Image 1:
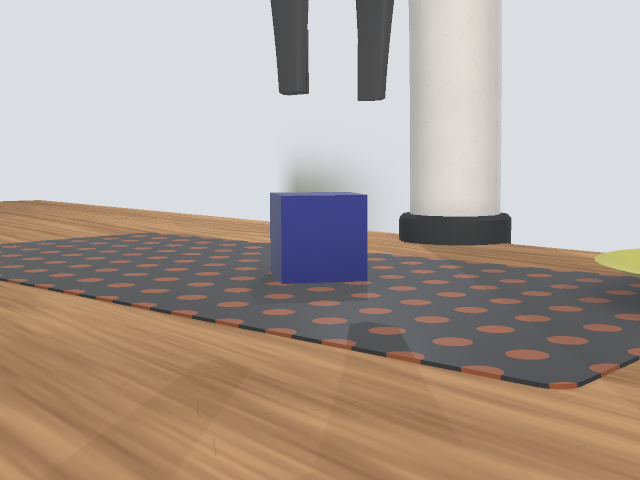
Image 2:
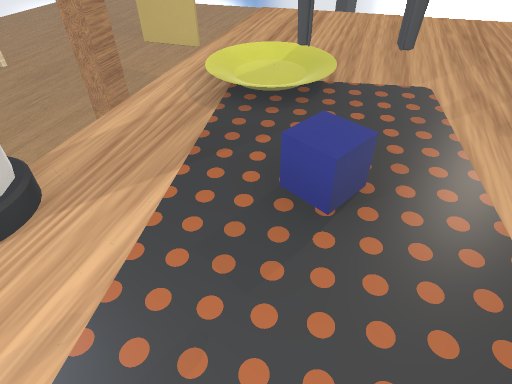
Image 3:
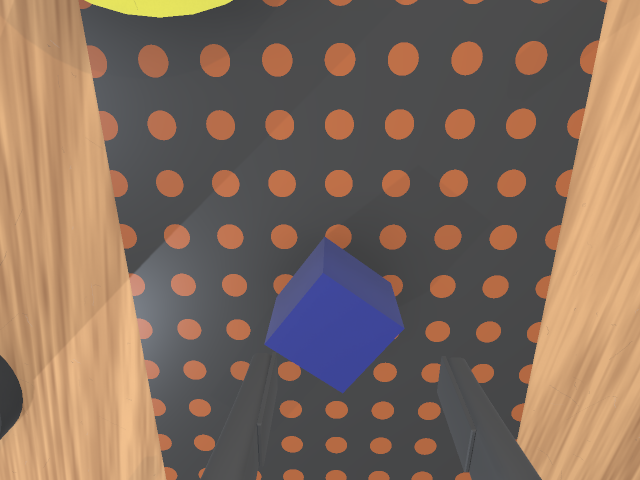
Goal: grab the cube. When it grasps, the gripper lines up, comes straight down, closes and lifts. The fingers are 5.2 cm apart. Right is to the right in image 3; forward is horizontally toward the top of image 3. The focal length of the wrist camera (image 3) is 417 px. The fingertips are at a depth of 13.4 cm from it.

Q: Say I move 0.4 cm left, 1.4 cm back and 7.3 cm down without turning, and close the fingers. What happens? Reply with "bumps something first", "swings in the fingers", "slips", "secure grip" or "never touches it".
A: bumps something first

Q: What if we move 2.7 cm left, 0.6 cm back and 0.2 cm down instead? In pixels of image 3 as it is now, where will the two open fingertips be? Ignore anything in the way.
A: (196, 380) and (352, 384)

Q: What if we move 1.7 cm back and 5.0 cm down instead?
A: (292, 329) and (408, 332)

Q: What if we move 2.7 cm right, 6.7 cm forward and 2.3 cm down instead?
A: (363, 148) and (529, 151)
